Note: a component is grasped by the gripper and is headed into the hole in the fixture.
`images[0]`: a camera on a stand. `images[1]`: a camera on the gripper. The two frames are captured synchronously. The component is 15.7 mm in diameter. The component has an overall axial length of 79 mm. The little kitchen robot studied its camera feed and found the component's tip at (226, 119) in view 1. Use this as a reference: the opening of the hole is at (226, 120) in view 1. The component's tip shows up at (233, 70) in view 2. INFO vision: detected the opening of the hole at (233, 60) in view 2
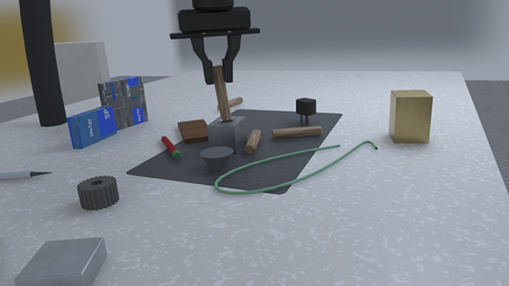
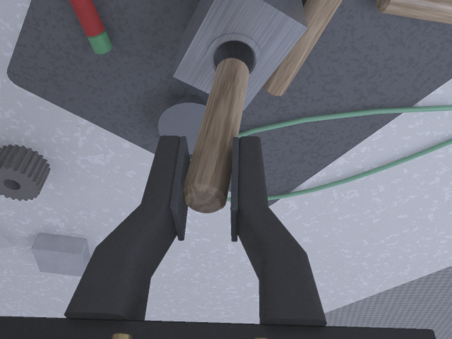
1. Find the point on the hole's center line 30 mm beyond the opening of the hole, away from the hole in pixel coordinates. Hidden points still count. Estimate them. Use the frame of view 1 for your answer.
(224, 100)
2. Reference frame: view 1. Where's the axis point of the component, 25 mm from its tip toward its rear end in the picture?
(223, 103)
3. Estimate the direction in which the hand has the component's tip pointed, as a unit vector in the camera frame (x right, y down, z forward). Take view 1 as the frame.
[0.16, 0.93, 0.34]
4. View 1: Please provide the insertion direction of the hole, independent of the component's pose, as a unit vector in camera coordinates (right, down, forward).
[0.06, 0.95, 0.31]
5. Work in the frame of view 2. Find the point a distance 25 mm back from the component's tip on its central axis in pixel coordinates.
(225, 103)
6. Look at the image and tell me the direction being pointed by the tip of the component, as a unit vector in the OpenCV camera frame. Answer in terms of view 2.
[0.14, -0.74, 0.66]
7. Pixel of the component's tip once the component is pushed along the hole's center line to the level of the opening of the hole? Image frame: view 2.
(233, 67)
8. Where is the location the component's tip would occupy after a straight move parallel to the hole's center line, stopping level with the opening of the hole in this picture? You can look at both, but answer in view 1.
(226, 121)
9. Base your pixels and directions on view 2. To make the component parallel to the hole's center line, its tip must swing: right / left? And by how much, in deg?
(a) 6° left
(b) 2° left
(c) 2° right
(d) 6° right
a
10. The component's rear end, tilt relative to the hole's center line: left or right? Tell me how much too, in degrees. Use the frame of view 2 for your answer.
6° left
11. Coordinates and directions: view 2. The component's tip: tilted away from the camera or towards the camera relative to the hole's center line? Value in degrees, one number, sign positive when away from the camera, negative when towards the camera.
-1
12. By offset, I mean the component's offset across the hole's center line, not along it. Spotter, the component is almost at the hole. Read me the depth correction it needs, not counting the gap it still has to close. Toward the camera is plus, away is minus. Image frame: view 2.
+3.8 mm
